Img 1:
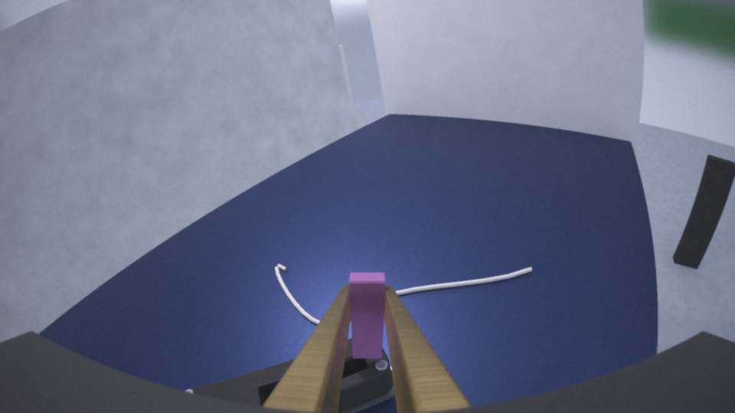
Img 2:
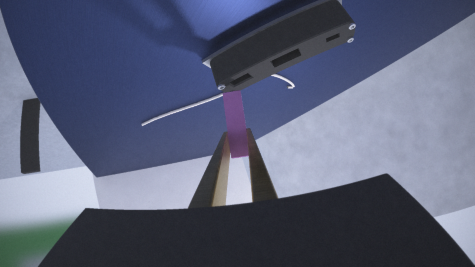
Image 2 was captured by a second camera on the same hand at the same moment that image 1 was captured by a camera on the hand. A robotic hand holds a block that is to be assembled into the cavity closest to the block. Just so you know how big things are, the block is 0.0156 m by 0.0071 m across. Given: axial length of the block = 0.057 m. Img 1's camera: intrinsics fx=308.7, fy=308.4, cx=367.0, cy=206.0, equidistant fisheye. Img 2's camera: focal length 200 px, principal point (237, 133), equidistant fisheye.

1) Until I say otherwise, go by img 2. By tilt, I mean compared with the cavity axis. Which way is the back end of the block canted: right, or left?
It's canted left.
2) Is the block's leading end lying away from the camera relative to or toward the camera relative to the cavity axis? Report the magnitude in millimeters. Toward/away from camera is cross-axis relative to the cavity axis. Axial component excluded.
2.7 mm away
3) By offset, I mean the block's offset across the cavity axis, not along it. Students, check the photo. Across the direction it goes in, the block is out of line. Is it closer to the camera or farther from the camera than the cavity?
Farther
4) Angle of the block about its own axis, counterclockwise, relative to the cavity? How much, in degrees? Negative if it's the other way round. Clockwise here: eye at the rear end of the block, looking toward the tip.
-21
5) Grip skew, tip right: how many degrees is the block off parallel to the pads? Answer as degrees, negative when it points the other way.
0
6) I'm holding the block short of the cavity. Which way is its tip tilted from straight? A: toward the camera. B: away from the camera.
A
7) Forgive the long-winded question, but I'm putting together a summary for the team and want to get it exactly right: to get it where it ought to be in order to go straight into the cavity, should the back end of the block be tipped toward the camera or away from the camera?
Toward
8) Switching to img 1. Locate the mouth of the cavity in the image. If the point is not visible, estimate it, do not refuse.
(350, 366)
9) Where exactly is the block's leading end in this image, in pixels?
(367, 353)
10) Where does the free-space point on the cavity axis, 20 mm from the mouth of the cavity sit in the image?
(342, 347)
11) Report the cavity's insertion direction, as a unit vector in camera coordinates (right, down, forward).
[0.17, 0.85, 0.50]
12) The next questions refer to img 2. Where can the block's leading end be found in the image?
(231, 92)
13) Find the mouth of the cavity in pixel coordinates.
(240, 80)
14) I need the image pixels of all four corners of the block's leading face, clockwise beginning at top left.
(223, 92), (239, 90), (239, 92), (224, 94)
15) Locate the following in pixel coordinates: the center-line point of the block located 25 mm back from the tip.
(235, 119)
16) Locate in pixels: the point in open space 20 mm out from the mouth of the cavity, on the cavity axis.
(247, 100)
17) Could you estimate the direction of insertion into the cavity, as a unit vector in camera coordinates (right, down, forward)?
[-0.30, -0.93, 0.21]
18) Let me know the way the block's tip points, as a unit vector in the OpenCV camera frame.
[-0.14, -0.98, 0.13]
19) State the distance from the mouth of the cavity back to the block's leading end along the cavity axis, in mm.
6.9
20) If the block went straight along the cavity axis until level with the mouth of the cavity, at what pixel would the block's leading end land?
(229, 85)
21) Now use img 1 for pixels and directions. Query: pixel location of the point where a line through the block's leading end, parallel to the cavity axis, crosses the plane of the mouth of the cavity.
(369, 360)
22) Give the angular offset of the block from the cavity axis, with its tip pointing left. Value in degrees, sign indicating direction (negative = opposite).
+10
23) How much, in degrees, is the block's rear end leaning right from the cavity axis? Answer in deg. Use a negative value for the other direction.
+10
